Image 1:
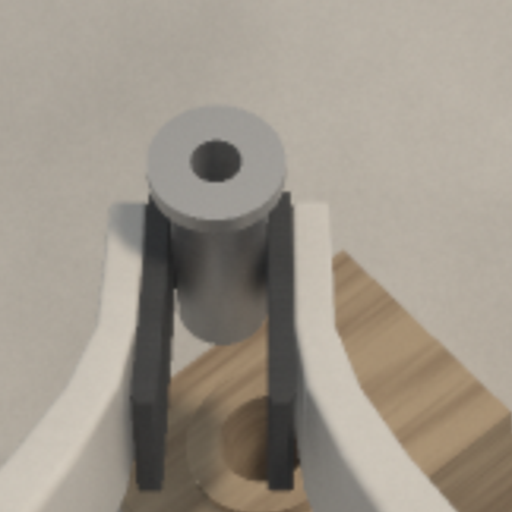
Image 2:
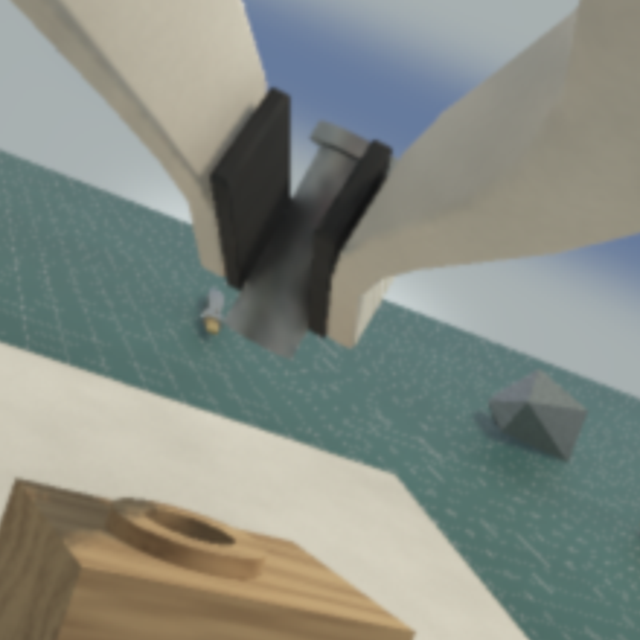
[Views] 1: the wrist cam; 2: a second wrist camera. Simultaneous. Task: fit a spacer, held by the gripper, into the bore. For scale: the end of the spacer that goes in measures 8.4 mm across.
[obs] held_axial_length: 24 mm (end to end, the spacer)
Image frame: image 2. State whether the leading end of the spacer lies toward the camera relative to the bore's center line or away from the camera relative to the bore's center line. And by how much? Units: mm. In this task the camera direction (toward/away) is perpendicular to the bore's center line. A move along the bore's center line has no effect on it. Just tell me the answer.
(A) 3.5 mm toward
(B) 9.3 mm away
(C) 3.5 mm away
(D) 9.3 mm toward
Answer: C

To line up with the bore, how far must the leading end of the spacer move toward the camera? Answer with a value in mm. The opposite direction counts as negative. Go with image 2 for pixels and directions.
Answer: 3.5

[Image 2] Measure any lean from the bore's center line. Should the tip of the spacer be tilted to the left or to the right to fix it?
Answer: The tip should be tilted to the right.

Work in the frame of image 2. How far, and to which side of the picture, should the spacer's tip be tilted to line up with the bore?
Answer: 10.1° to the right

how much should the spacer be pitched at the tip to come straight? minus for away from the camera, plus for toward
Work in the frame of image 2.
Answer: +4.5°

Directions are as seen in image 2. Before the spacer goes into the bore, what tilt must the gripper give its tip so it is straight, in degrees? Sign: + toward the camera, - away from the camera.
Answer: +4.5°

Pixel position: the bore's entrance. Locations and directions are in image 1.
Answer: (266, 438)

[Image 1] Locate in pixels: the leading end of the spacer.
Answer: (223, 306)

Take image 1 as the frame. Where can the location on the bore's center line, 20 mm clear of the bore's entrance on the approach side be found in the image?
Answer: (225, 341)

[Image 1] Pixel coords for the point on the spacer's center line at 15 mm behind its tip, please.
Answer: (218, 220)

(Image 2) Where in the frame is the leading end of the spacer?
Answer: (257, 340)

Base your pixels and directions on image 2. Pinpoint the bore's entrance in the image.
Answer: (190, 527)

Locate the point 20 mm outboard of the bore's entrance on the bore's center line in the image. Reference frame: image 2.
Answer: (251, 343)

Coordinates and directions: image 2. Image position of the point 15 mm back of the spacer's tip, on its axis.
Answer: (324, 219)

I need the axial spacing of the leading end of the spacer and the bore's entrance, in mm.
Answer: 20.5

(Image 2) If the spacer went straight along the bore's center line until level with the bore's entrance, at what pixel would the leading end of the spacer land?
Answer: (196, 522)

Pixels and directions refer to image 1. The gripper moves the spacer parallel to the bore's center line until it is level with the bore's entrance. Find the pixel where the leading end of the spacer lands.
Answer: (264, 408)
